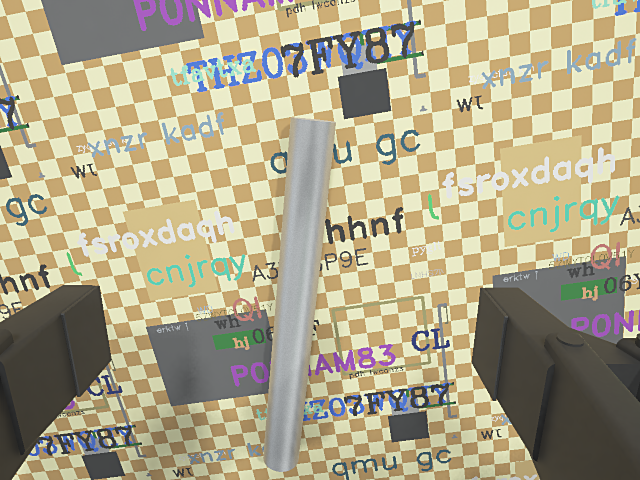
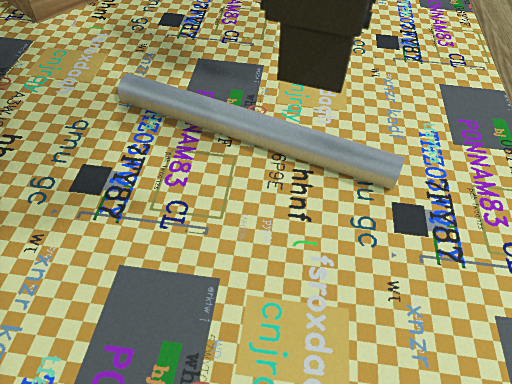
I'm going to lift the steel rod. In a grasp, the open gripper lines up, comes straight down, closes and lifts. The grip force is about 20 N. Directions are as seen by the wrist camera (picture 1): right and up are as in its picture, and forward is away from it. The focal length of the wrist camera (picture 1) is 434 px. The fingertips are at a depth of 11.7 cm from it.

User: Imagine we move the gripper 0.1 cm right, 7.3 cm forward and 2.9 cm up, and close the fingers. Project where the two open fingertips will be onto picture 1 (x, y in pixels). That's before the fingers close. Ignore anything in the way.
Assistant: (189, 225) and (417, 226)

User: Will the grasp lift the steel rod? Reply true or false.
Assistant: false

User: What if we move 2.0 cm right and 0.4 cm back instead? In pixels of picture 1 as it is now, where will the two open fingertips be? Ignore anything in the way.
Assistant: (173, 326) and (557, 329)

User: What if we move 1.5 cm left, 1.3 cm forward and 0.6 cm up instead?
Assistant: (76, 294) and (407, 296)

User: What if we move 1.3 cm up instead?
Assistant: (106, 274) and (475, 276)

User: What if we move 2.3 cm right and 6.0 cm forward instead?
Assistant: (234, 295) and (479, 296)
